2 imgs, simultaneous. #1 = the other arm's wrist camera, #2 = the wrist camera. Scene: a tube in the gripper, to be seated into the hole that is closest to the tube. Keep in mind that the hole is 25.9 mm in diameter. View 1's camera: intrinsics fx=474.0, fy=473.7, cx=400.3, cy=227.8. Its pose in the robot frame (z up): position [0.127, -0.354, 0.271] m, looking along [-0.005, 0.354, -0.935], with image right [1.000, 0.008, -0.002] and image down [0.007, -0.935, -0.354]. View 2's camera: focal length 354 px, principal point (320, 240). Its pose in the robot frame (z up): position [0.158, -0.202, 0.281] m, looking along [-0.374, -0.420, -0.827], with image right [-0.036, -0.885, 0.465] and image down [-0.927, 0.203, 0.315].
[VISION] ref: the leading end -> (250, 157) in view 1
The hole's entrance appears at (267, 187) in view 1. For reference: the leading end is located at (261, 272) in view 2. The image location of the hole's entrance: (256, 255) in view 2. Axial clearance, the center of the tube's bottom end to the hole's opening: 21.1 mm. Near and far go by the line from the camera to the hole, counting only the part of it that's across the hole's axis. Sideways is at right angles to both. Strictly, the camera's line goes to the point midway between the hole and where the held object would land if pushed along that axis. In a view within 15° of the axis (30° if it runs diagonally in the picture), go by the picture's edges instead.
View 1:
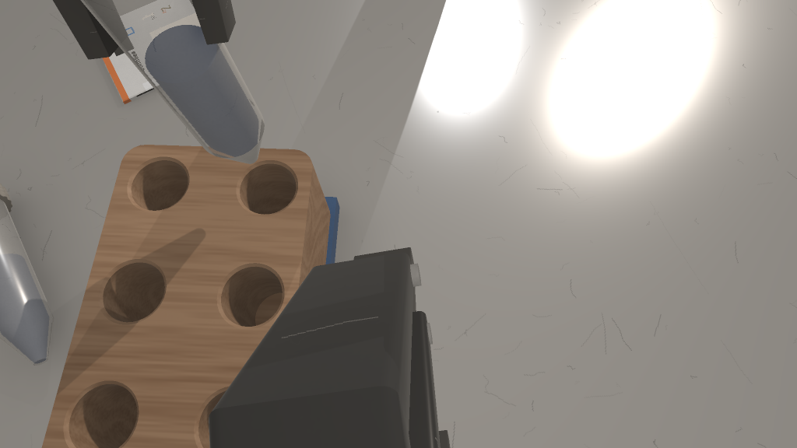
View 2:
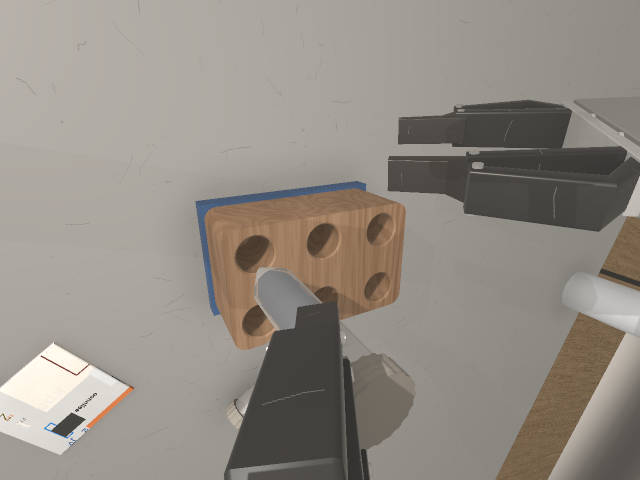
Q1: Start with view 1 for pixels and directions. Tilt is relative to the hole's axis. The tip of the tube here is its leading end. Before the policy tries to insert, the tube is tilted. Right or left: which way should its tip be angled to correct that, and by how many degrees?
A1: Left, 2 degrees
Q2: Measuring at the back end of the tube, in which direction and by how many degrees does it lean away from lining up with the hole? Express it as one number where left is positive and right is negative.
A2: +2°
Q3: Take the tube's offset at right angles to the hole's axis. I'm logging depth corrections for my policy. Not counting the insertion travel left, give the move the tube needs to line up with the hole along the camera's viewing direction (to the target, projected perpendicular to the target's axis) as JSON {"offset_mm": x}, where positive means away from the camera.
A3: {"offset_mm": -4.1}
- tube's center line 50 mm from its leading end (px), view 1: (200, 82)
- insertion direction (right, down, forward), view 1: [0.00, 0.35, 0.94]
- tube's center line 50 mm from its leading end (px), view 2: (297, 314)
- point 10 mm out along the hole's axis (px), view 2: (261, 261)
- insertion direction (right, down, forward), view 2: [-0.47, -0.32, 0.83]
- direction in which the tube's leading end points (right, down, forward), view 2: [-0.48, -0.33, 0.81]
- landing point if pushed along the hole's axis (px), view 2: (250, 259)
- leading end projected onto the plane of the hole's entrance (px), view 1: (264, 179)
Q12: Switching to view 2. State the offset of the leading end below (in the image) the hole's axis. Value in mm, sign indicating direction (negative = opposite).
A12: 1.9
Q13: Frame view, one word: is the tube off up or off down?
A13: down
